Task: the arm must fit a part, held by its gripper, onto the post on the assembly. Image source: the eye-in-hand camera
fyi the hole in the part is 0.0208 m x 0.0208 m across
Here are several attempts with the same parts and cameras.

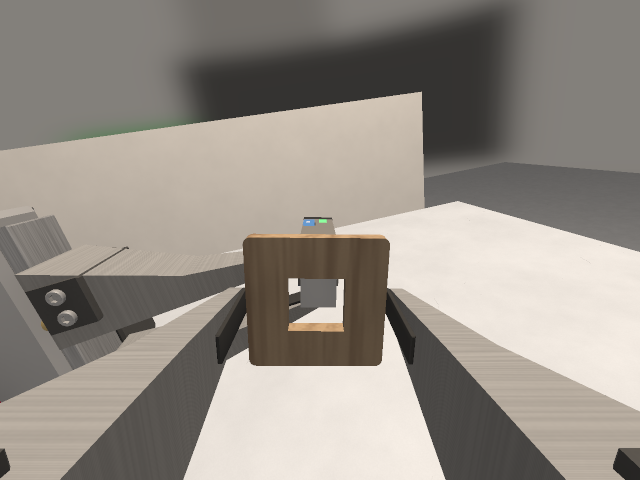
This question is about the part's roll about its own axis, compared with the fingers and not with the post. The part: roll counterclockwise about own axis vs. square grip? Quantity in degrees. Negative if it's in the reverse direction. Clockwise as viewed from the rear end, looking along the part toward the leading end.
0
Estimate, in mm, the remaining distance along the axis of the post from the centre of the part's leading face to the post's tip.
4.2 mm

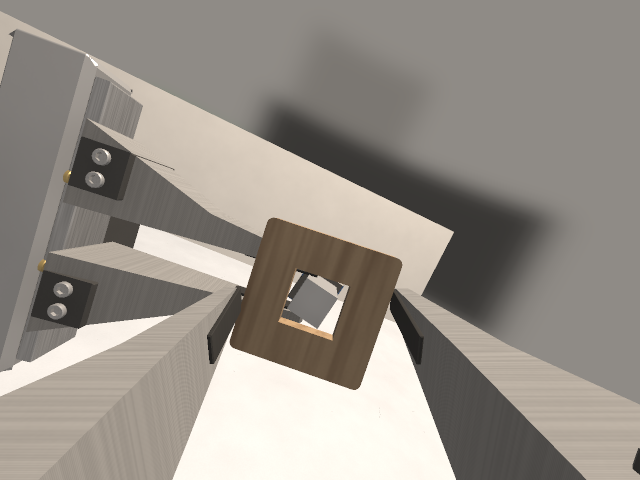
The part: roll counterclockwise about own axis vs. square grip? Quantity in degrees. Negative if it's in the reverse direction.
-18
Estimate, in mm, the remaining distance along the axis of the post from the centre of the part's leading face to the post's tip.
Unclear when looking along the axis: roughly 0 to 6 mm. A side view would settle it.

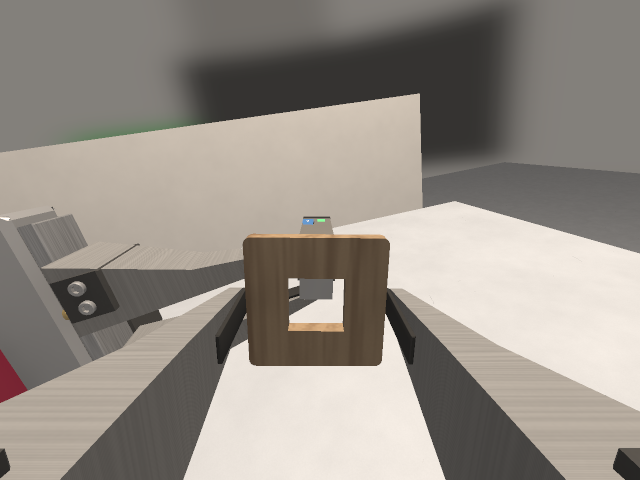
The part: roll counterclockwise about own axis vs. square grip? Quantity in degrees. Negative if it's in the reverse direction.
0
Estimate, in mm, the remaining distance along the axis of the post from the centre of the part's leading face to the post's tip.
14.1 mm

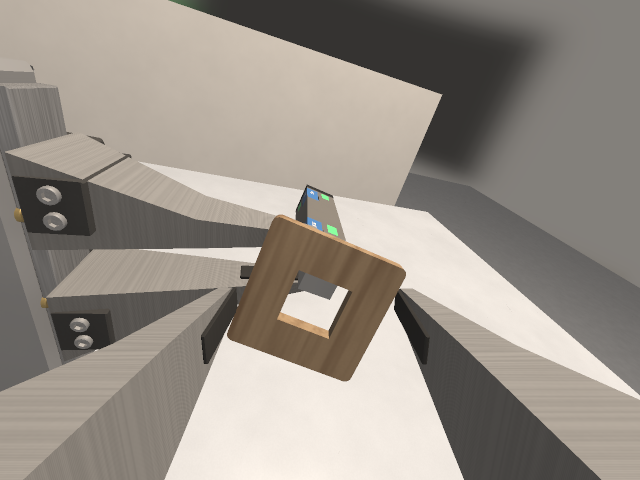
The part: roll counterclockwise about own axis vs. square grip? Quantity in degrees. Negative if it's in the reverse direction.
-23
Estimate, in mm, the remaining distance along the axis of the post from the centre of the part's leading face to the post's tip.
6.9 mm

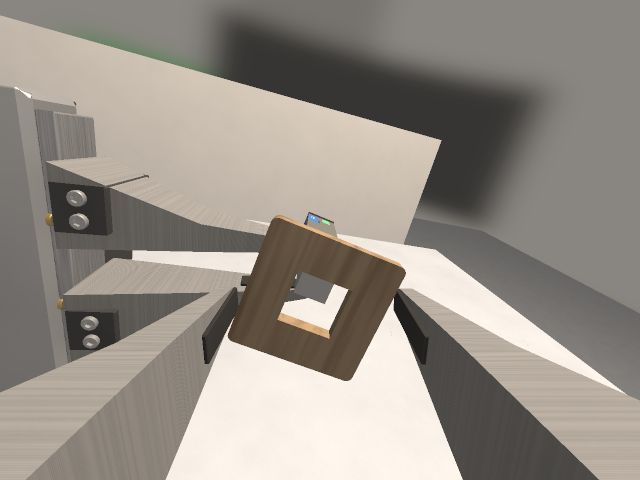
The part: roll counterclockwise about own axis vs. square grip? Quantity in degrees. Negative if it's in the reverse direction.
-22
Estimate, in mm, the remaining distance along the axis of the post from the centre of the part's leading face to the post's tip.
12.0 mm

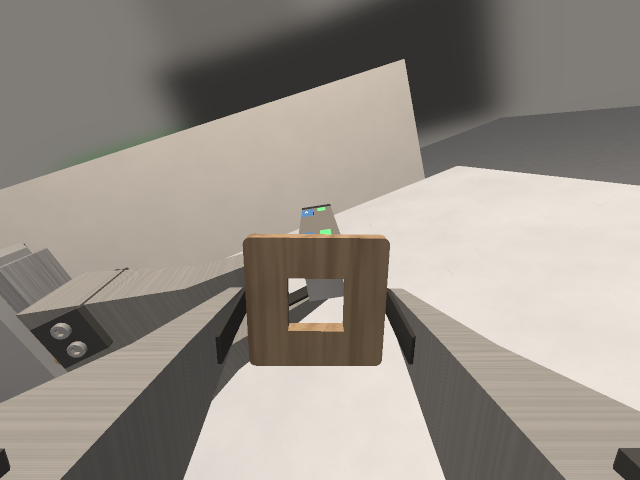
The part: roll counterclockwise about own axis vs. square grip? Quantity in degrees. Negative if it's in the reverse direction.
0
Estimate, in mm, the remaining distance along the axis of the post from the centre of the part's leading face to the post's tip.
1.6 mm

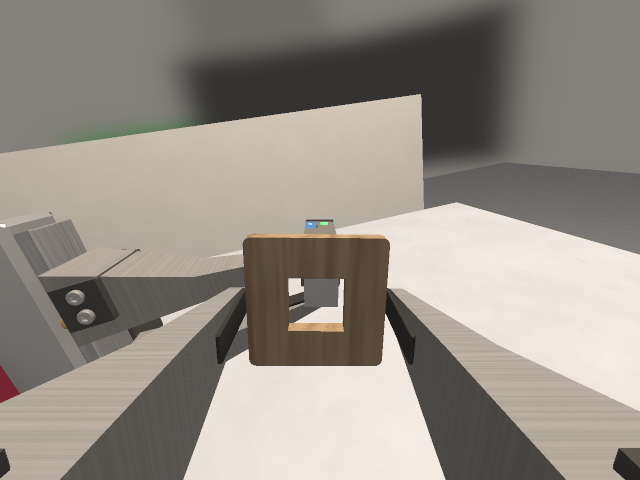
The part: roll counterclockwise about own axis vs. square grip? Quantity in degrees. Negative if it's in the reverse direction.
0
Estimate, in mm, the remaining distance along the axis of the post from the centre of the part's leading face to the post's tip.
10.3 mm

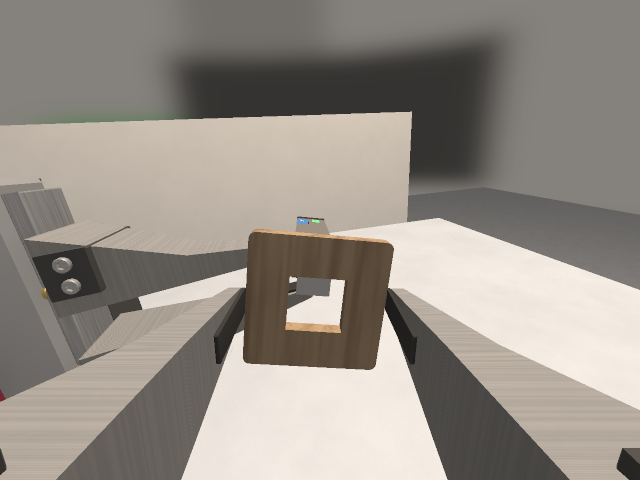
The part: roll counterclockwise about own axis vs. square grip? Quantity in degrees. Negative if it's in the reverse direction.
-5
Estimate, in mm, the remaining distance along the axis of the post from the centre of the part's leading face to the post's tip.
12.8 mm
